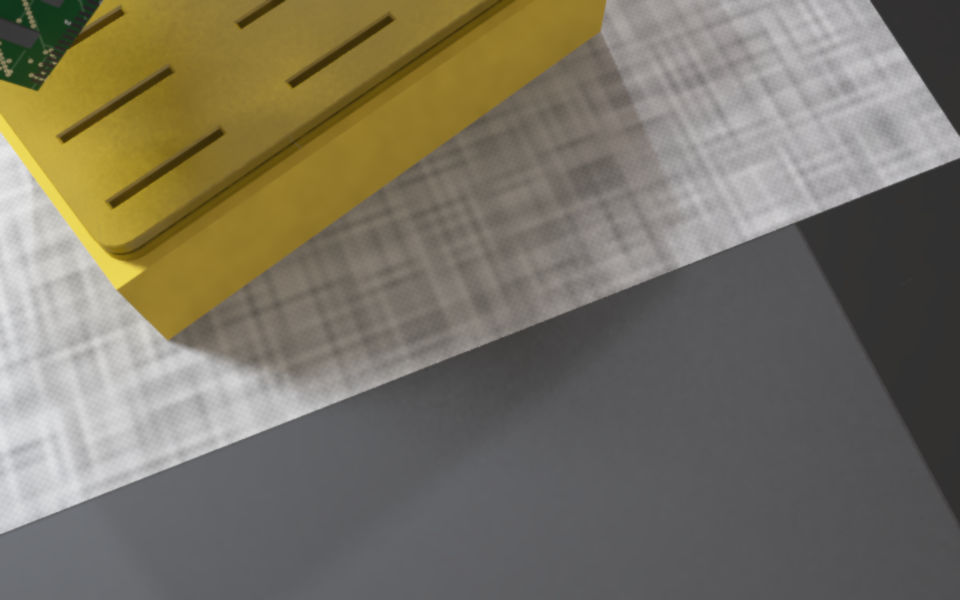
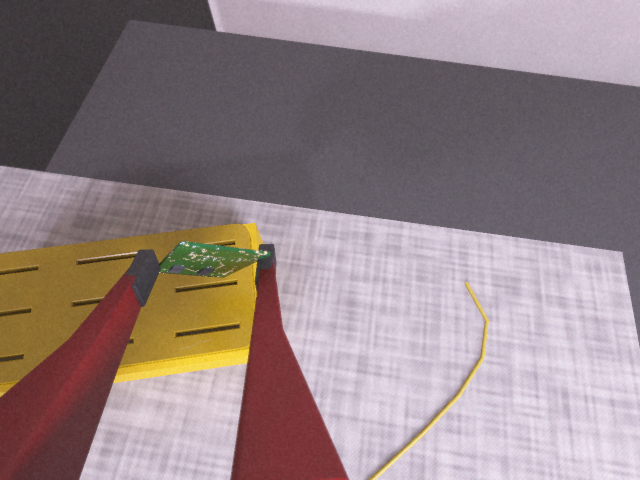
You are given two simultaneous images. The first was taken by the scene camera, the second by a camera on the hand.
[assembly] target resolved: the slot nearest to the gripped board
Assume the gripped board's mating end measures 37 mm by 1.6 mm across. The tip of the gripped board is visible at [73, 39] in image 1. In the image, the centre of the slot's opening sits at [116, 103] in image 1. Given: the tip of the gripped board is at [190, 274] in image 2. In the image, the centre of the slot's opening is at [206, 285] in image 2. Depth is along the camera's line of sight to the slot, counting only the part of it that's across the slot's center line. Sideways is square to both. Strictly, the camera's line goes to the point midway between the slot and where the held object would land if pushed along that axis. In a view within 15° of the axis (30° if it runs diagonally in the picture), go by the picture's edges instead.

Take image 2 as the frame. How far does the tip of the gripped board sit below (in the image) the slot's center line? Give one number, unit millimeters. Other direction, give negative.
1.5

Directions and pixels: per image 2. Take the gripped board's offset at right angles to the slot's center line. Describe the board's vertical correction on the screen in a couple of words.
Move it up

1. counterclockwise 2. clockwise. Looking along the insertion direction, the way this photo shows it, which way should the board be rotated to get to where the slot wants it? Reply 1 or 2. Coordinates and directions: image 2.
1

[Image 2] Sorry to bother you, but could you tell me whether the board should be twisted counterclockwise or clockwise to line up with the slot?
Counterclockwise

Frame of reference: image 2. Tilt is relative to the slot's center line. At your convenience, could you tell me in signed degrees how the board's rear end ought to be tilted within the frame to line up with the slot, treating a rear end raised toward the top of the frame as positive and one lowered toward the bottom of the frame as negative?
+5°

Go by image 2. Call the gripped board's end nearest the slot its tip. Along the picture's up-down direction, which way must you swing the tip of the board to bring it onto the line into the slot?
Downward

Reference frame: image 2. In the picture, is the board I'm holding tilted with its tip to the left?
Yes
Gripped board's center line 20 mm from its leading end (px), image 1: [4, 13]
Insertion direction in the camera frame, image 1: [0.00, 0.34, 0.94]
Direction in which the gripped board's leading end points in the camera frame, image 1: [0.51, 0.09, 0.85]
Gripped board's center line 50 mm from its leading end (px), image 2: [218, 255]
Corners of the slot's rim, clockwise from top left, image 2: [175, 287], [236, 279], [237, 283], [175, 292]
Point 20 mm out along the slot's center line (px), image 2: [196, 276]
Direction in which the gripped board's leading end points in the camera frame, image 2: [-0.54, 0.24, 0.81]
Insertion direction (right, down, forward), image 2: [0.00, 0.38, 0.92]
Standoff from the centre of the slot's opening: 30.2 mm
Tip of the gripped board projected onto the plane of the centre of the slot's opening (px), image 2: [206, 288]
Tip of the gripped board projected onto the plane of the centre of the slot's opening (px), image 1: [114, 99]
